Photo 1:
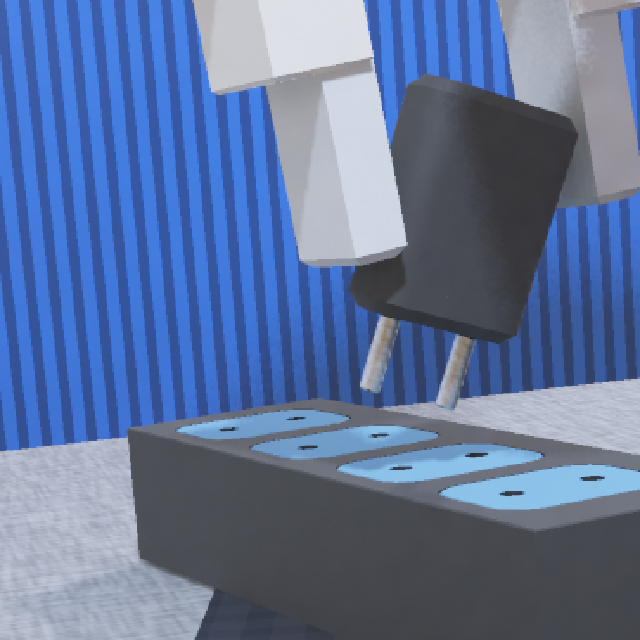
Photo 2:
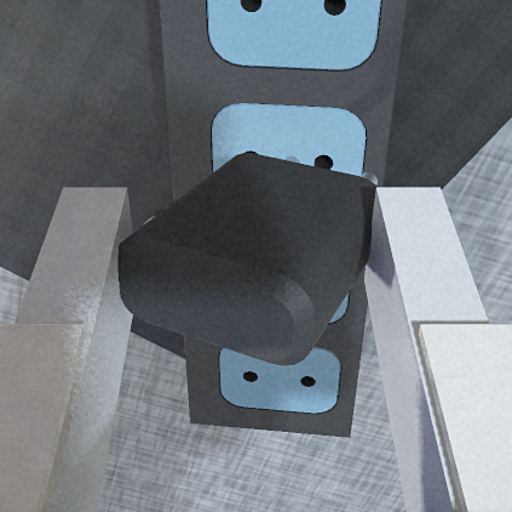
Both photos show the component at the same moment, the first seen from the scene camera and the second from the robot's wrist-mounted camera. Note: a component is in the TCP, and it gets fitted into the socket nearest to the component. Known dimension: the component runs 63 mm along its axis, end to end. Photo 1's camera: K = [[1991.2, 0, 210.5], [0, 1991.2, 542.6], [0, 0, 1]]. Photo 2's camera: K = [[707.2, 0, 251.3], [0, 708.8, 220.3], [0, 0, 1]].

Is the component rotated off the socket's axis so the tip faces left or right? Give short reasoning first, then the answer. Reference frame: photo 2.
Tip at [330, 171]
50 mm back along its center line: [237, 270]
If it were straight, that would be at [325, 318]
The difference has a component of 91.6 px left
At about 5.6 px/mm, that's 91.6 / 5.6 = 16.4 mm
Its back end leans asin(16.4 / 50) = 19° that way, so its tip points right
Answer: right
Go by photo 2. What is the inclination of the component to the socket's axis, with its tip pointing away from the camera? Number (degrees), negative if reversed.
+8
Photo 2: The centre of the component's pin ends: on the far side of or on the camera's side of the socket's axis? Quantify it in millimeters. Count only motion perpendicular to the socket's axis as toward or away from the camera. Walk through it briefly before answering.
Photo 2: tip at [330, 171], socket at [287, 161]
Photo 1: tip at [407, 399], socket at [439, 461]
Let g be the gap along the axis, d the offset away from photo 2's camera, and s the offset to the right in photo 2
s ≈ 10.8 mm
In photo 2 it looks 1.2 mm out along the axis: 0.51 g + 0.86 d - 0.05 s = 1.2
In photo 1 it looks 13.2 mm out along the axis: 0.98 g + 0.15 d - 0.09 s = 13.2
Solving: g = 15.6 mm, d = -7.2 mm
Answer: camera's side, 7.2 mm
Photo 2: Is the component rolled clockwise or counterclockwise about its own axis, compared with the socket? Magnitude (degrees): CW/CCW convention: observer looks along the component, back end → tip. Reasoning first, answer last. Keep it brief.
Across its tip, its midline runs from [284, 162] to [377, 182]
Matched to the socket, that would run from [284, 162] to [377, 182]
So it's rolled about 0°
Answer: 0 degrees
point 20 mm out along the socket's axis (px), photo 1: [433, 368]
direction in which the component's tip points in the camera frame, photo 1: [-0.27, 0.95, 0.19]
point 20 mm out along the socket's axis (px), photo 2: [281, 204]
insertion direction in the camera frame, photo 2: [0.11, -0.58, 0.81]
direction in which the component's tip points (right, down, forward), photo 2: [0.42, -0.41, 0.81]
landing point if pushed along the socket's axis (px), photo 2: [331, 139]
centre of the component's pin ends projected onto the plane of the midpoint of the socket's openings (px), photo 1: [412, 473]
